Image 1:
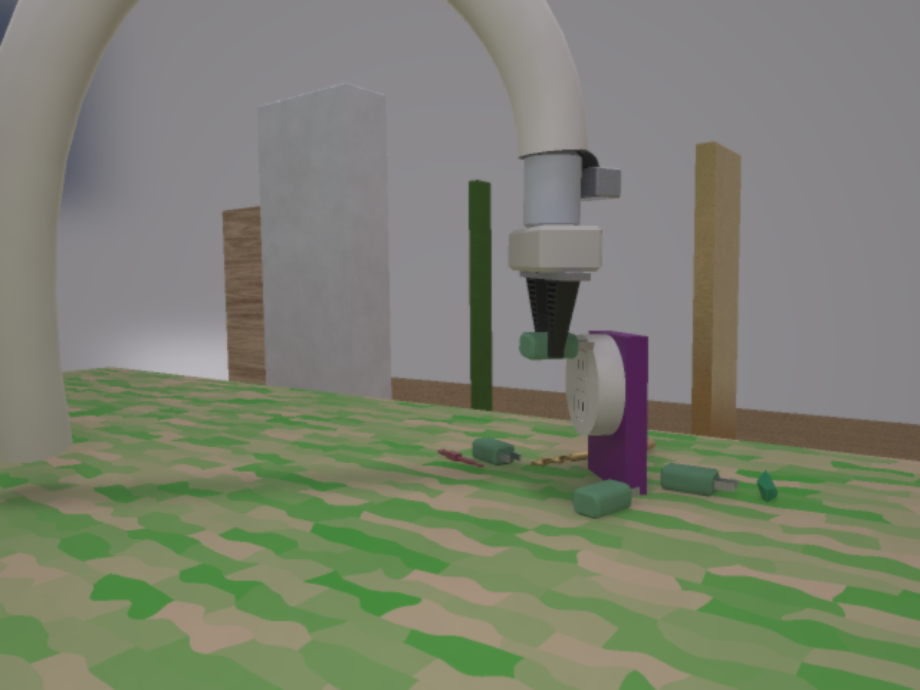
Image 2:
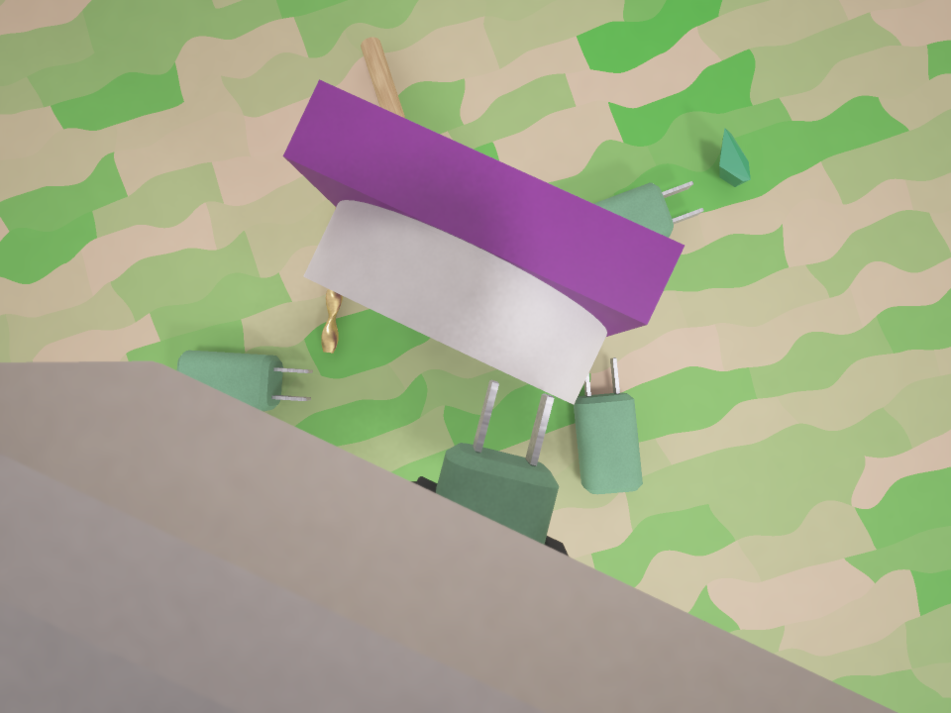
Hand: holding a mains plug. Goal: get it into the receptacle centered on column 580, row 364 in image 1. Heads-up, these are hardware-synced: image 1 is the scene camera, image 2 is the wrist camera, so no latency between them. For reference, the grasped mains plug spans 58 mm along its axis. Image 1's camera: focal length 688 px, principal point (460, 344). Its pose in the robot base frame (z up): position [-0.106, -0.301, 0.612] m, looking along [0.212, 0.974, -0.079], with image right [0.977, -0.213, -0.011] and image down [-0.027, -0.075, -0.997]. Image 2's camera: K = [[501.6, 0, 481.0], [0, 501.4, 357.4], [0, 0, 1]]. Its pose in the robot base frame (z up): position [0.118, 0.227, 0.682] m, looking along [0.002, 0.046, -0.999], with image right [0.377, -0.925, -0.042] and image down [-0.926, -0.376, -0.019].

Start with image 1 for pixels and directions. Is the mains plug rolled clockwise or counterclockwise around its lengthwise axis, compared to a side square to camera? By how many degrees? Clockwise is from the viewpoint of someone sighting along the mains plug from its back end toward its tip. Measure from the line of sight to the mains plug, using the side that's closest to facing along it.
Hard to tell from this view: somewhere between 43° clockwise and 4° clockwise. A closer look or another angle would help.
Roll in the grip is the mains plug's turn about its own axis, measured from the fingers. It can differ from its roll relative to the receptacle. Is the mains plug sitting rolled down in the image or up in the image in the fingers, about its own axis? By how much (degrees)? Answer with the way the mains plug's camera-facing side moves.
5° down
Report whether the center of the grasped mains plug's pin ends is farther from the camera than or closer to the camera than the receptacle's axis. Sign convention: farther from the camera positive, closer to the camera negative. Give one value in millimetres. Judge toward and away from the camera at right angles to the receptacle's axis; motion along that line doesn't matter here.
-28.4
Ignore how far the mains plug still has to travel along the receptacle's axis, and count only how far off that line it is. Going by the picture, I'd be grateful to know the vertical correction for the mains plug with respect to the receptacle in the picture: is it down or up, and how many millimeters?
Down, 16.8 mm
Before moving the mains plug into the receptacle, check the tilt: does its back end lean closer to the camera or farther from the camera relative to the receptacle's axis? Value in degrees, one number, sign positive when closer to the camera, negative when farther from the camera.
11
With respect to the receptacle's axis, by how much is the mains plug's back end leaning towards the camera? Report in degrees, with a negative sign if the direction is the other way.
11
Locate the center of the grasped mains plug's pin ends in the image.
(589, 344)
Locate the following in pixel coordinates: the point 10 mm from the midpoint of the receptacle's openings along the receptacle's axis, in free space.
(569, 365)
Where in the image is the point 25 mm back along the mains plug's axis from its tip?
(562, 345)
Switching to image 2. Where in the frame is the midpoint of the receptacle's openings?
(431, 337)
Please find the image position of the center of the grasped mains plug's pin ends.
(521, 387)
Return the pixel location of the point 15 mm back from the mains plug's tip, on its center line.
(504, 452)
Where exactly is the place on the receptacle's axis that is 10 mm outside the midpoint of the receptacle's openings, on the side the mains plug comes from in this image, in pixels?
(415, 370)
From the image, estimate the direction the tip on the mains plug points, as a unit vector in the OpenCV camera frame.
[0.25, -0.97, 0.02]
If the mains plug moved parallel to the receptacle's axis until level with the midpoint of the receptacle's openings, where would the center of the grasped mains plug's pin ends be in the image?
(524, 381)
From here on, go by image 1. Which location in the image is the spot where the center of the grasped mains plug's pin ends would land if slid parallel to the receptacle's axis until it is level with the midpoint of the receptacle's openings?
(591, 344)
